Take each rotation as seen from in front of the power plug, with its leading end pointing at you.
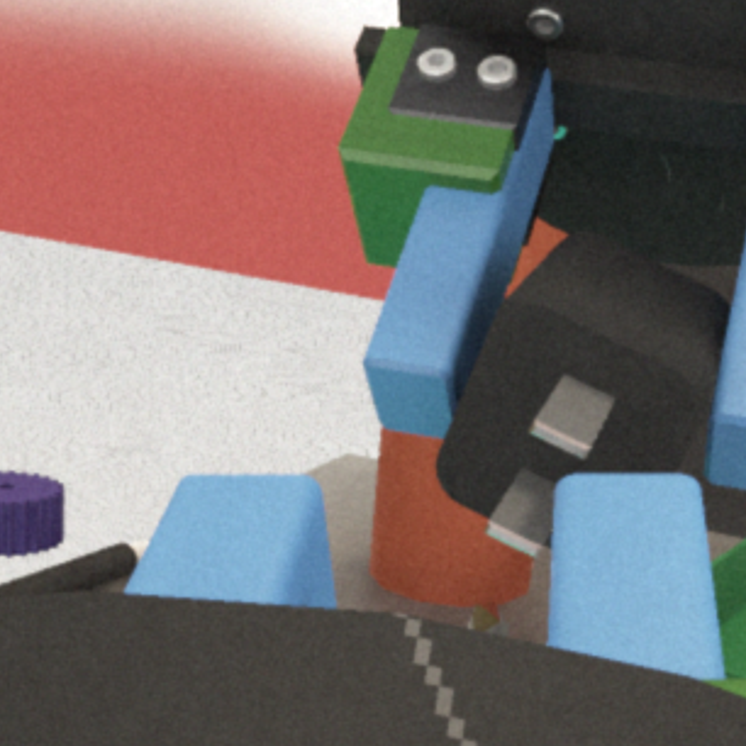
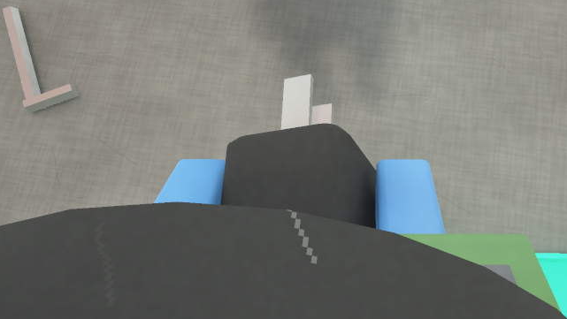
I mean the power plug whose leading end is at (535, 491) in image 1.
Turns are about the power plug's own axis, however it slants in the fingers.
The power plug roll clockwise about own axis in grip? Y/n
yes
